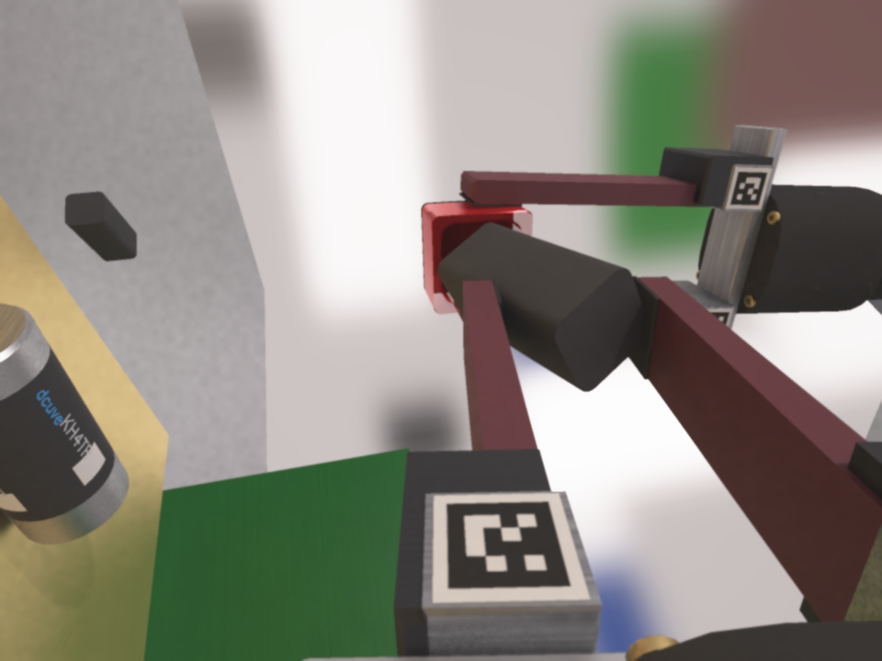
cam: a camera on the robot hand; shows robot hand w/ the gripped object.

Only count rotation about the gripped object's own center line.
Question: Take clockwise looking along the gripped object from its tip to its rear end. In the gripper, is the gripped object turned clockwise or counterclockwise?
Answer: Clockwise
